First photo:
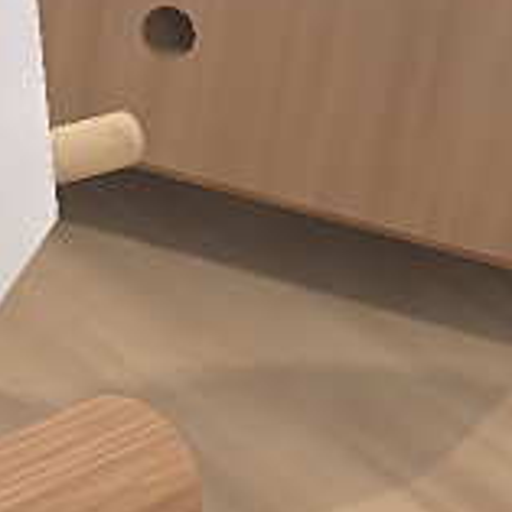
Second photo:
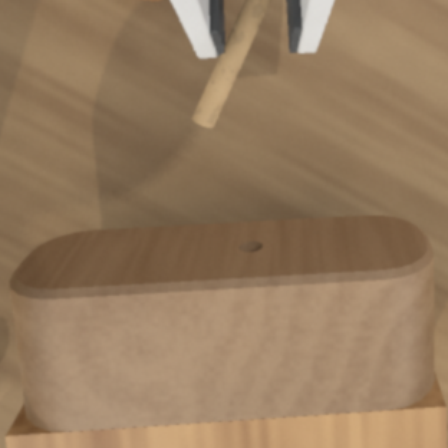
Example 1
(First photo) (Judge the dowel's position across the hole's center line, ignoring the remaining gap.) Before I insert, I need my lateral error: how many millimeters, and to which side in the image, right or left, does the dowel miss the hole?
8.6 mm, right
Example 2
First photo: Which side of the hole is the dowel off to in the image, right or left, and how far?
Right, 8.6 mm
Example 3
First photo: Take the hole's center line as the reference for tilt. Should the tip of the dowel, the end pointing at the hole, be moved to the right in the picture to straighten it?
No
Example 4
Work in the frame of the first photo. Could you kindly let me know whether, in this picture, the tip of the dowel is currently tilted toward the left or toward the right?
The tip is tilted toward the right.
